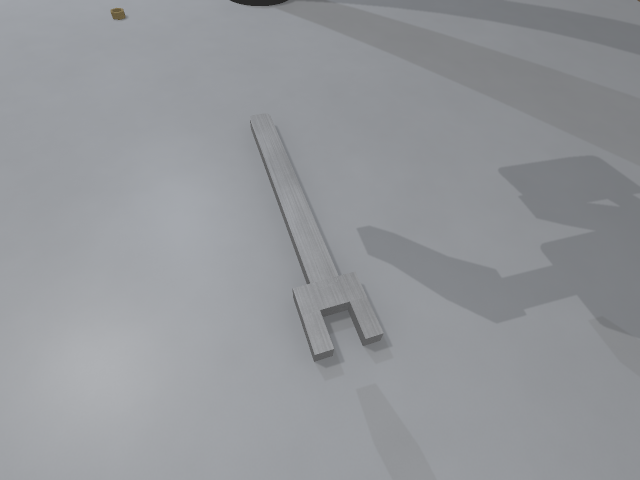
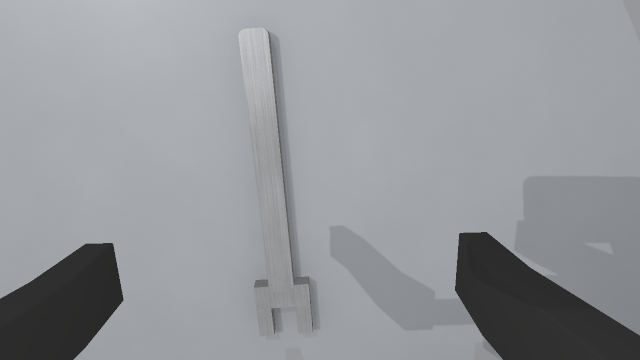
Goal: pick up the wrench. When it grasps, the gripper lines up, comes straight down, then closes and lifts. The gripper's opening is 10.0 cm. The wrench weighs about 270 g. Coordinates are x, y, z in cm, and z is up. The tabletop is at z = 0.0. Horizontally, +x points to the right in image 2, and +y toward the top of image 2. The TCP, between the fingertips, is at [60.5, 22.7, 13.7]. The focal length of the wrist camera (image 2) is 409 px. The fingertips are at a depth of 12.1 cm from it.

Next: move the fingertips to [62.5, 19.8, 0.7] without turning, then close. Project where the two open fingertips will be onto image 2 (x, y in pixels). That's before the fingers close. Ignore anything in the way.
[254, 209] and [415, 204]

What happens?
It's held firmly, and lifts cleanly.

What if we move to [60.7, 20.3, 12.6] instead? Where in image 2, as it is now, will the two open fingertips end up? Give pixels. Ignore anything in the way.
[149, 321] and [445, 313]

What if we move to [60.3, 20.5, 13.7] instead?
[122, 335] and [444, 326]
